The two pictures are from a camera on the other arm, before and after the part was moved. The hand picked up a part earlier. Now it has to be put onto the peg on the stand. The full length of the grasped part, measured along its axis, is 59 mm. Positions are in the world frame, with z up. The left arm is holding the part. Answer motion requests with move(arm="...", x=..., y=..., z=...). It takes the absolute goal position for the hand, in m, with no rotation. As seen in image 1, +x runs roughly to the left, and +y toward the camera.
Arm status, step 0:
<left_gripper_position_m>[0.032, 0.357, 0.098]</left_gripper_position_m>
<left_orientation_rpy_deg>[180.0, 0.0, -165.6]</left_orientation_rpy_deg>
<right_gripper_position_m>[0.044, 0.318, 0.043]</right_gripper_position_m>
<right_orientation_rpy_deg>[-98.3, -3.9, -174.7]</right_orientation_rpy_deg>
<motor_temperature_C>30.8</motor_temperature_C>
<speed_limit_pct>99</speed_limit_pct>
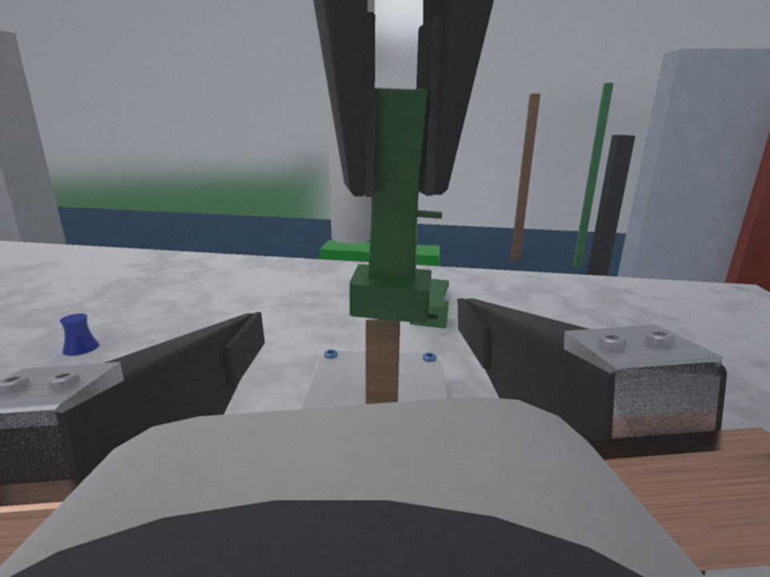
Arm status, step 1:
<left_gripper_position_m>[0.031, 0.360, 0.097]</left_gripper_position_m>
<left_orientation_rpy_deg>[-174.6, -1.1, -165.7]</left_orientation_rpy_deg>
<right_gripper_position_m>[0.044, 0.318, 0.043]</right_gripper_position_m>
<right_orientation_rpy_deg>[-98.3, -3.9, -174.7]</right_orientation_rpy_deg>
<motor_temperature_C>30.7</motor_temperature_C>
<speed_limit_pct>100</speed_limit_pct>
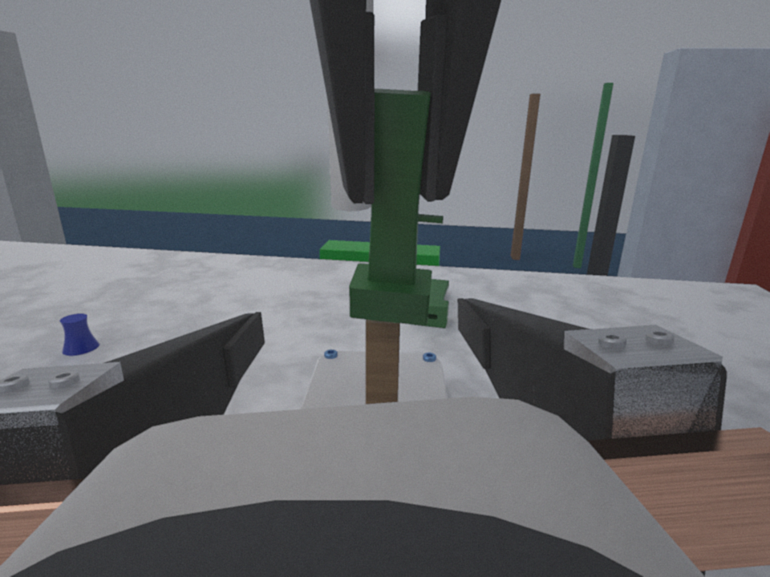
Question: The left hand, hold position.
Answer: move(arm="left", x=0.031, y=0.360, z=0.097)
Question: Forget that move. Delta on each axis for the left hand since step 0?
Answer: [-0.001, 0.003, -0.001]
